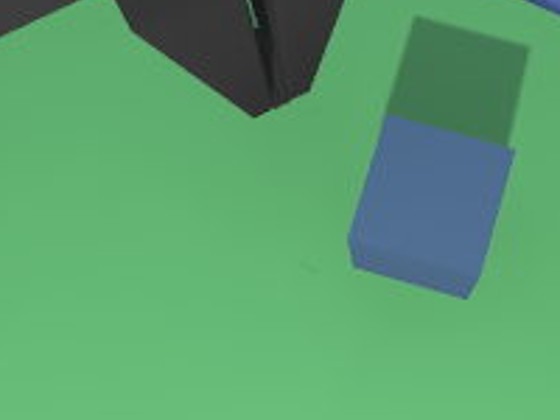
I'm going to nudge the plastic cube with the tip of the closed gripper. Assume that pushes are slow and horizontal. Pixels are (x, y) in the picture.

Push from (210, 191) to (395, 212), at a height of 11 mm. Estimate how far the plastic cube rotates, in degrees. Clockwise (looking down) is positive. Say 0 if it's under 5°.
0
